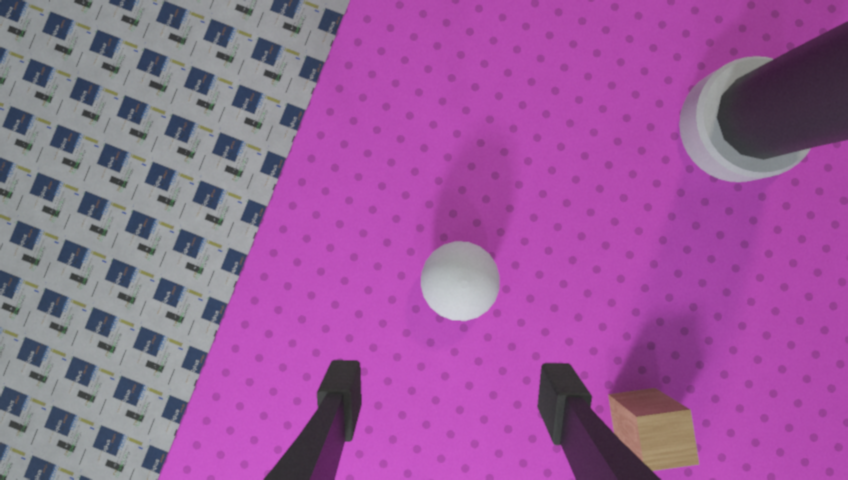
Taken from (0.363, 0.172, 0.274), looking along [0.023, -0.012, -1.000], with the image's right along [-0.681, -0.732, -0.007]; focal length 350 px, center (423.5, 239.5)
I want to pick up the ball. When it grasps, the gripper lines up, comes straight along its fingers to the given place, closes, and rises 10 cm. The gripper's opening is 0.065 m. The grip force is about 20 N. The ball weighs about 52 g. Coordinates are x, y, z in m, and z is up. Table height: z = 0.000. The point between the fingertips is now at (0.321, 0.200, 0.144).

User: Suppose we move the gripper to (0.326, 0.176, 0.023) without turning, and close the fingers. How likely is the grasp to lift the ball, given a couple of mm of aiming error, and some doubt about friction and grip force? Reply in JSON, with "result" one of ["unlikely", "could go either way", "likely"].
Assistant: {"result": "likely"}

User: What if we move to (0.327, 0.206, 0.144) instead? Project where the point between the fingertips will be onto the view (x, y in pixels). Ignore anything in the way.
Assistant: (424, 383)

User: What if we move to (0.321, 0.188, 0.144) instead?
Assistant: (473, 362)

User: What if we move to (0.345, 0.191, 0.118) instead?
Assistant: (423, 308)

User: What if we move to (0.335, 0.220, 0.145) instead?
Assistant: (381, 394)

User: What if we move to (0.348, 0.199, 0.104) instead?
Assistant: (407, 308)

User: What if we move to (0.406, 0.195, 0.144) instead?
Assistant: (303, 205)

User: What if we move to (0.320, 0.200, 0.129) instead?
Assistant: (448, 371)
